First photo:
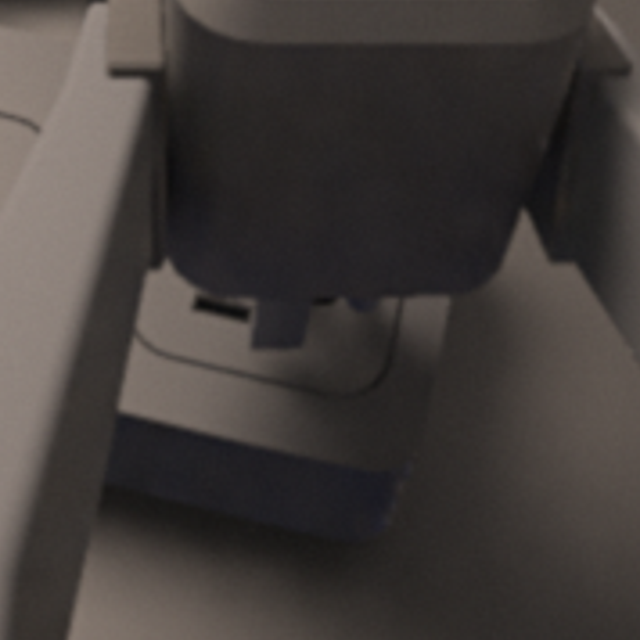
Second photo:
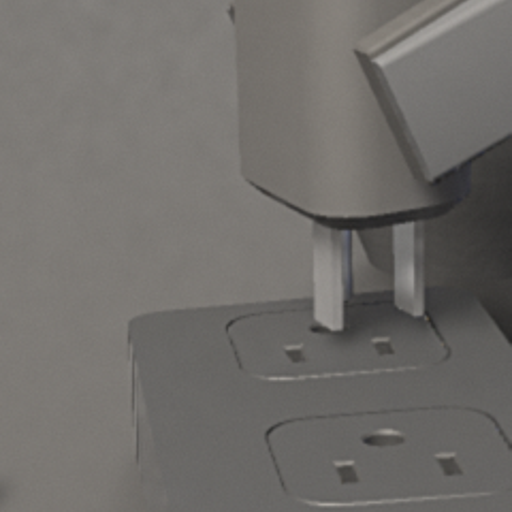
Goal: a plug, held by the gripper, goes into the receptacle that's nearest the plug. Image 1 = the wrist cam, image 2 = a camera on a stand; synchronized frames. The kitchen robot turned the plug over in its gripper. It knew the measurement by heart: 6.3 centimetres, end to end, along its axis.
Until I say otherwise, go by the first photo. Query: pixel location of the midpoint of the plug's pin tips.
(315, 299)
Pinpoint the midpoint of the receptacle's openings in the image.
(275, 275)
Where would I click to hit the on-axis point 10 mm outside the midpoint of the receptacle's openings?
(283, 230)
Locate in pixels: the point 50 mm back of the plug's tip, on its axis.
(368, 19)
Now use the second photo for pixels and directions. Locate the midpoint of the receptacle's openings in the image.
(335, 339)
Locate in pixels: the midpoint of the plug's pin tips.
(353, 310)
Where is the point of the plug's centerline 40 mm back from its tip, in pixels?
(349, 48)
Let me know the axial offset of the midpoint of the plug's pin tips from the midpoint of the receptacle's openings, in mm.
2 mm
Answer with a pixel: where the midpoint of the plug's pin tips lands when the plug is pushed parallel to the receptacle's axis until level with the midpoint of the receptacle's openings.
(354, 325)
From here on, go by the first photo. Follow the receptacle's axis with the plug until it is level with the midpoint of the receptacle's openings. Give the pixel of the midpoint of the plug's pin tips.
(312, 310)
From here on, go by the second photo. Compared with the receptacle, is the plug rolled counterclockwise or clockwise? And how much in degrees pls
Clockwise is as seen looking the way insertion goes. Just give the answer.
Counterclockwise, 16 deg
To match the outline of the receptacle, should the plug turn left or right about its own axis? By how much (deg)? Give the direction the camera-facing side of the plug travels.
Left, 16 deg
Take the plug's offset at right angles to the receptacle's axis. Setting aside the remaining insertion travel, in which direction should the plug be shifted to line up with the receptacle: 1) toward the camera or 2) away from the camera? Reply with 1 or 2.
1
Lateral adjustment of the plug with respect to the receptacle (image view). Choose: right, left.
Left
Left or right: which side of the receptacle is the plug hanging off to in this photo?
right
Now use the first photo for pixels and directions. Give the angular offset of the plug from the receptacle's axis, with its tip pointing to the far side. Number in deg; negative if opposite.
0
